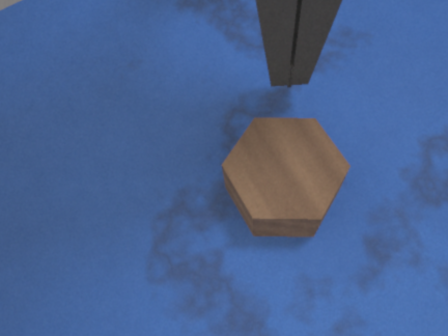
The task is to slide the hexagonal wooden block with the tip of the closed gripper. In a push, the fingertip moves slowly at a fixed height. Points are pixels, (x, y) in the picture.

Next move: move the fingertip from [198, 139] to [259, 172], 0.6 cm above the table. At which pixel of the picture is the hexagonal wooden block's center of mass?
[284, 177]

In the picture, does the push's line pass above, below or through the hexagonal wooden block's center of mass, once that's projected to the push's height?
Through it

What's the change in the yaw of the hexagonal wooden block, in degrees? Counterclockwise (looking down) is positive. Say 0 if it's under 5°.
0
